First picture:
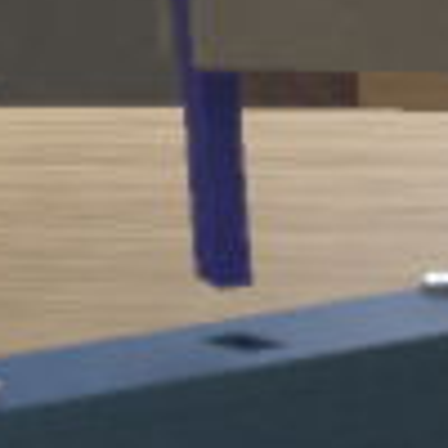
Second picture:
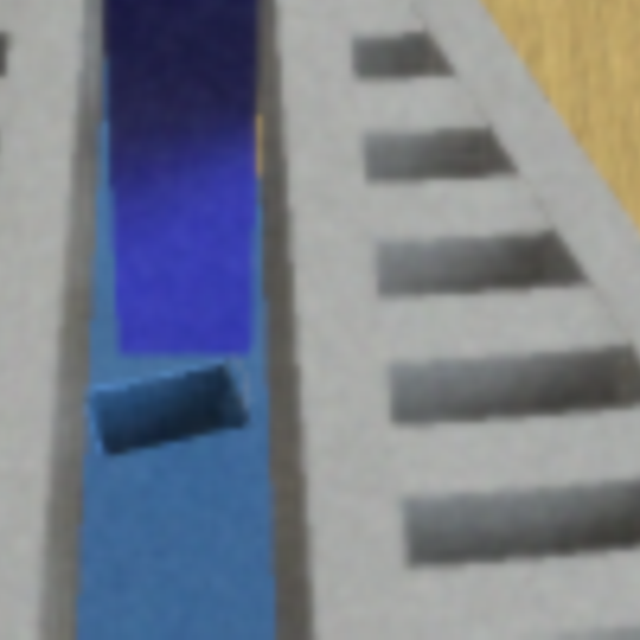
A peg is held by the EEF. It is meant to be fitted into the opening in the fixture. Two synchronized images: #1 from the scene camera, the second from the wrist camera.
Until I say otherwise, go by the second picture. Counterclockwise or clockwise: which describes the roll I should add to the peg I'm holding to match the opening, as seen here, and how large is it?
Counterclockwise, 17°.
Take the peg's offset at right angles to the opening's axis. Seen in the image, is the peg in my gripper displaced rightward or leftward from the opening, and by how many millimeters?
Rightward, 1.2 mm
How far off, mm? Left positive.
-1.2 mm
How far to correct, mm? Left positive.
1.2 mm
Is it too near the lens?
No
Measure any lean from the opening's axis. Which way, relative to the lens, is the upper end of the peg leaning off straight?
Away from the lens
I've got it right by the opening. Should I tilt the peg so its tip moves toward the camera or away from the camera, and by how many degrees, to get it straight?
Tip away from the camera, 3°
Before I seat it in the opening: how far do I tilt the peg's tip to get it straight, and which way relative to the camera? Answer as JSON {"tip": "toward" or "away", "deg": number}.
{"tip": "away", "deg": 3}
